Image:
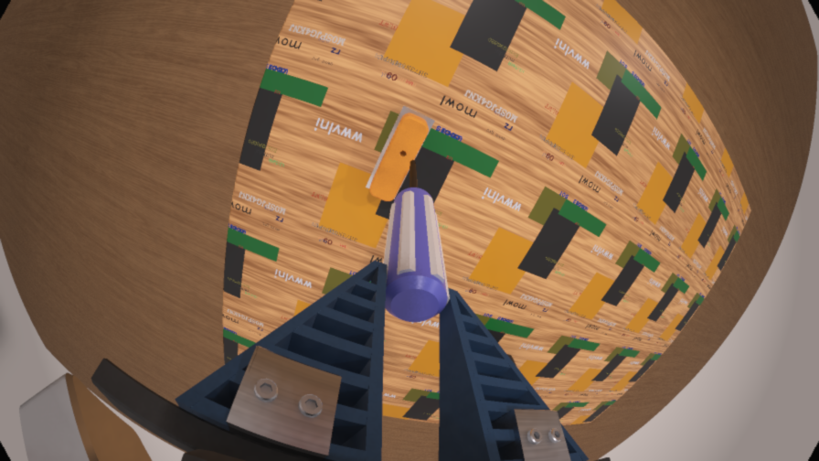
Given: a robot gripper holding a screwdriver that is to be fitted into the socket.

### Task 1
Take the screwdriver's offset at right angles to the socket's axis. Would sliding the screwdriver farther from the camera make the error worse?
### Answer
Yes

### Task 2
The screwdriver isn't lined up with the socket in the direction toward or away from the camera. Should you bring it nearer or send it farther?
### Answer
Nearer

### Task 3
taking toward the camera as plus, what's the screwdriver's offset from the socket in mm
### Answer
-2.8 mm

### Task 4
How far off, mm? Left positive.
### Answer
-8.5 mm

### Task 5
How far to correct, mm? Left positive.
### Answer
8.5 mm
